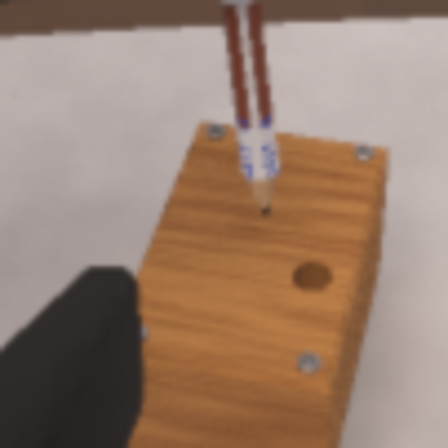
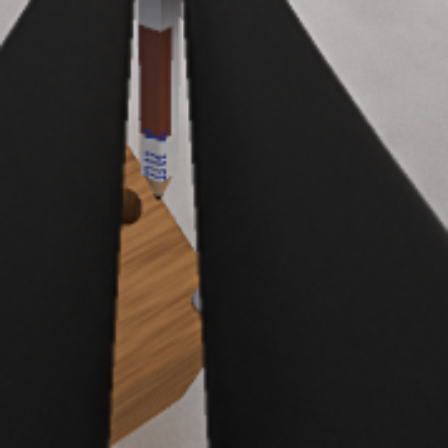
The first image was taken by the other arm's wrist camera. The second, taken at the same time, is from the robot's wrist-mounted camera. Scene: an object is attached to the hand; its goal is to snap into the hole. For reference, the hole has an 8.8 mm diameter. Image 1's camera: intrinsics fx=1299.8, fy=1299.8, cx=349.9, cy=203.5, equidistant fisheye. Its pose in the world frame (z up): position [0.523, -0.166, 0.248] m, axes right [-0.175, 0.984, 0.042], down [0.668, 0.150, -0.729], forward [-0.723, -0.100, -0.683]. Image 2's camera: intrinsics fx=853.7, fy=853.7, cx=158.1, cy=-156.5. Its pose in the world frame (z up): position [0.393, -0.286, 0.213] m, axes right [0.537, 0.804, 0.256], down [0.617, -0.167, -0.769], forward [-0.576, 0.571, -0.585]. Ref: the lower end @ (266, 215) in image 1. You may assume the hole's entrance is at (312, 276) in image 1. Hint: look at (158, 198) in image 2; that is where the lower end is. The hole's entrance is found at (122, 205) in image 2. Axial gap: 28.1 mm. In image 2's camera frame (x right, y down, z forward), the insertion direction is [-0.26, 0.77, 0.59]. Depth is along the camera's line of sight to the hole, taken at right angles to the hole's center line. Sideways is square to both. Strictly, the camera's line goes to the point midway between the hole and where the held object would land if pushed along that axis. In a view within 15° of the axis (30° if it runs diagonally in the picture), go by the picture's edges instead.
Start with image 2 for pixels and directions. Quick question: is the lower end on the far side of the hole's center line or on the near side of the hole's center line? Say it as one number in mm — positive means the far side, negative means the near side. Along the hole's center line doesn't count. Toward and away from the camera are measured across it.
-12.9
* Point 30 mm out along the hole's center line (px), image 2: (158, 125)
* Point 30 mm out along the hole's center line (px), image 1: (315, 173)
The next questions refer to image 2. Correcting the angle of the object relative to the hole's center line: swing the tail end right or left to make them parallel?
Right
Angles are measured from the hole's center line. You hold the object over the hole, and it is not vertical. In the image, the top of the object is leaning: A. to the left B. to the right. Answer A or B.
A
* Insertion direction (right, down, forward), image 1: [-0.04, 0.73, 0.68]
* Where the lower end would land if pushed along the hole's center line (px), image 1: (266, 311)
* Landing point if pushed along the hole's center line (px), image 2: (122, 272)
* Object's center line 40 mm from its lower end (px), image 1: (243, 25)
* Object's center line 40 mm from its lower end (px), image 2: (158, 39)
